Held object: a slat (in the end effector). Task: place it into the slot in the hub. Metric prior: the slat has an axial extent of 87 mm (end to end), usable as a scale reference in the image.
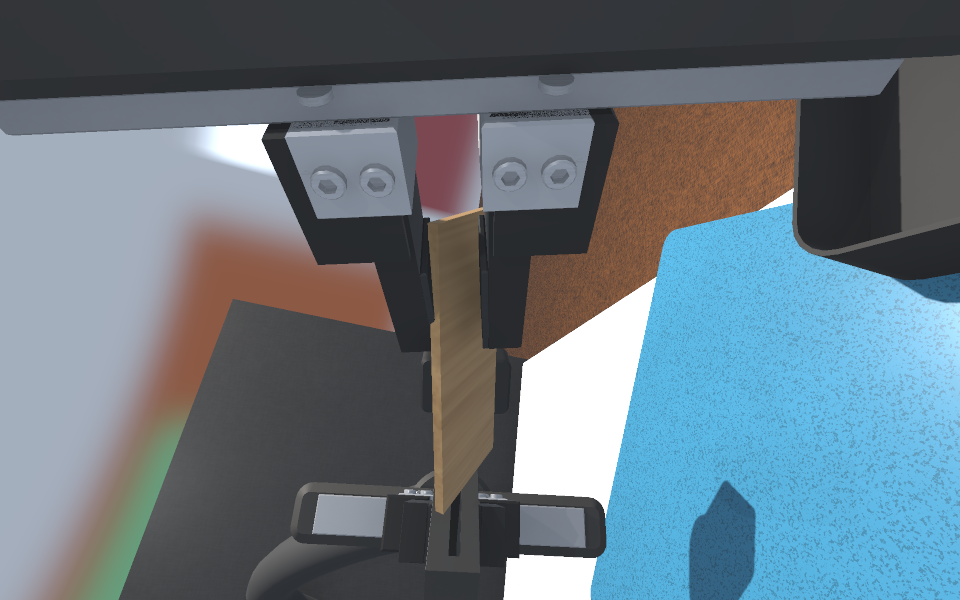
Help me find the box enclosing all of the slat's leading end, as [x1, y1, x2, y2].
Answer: [435, 445, 493, 515]

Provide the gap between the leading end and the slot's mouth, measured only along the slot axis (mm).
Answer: 13.6

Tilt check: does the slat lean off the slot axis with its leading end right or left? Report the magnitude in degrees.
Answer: 4° right

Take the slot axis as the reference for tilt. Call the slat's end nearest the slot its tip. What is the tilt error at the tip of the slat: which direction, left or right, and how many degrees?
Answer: Right, 4°

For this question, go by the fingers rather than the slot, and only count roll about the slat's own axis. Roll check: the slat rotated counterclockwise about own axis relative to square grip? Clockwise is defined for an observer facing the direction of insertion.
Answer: No

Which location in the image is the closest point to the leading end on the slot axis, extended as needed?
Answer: (458, 478)

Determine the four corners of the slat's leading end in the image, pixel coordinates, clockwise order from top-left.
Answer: (486, 445), (493, 447), (443, 515), (435, 511)

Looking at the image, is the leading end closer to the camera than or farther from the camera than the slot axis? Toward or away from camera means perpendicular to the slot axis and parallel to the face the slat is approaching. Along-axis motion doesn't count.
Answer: Farther

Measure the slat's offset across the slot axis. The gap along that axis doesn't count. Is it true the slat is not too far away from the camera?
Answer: No

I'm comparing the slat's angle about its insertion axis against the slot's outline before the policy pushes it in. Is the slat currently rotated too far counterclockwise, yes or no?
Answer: No.

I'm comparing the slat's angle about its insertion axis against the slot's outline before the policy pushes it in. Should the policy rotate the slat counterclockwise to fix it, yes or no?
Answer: Yes.

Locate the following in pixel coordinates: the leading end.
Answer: (466, 476)

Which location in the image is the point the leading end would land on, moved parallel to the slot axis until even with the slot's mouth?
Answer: (464, 508)

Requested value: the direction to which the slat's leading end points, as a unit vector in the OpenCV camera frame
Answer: [-0.01, 0.93, 0.36]

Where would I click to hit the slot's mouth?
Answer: (456, 509)

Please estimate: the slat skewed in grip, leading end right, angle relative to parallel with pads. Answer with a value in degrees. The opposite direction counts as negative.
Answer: -3

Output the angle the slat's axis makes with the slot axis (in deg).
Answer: 4
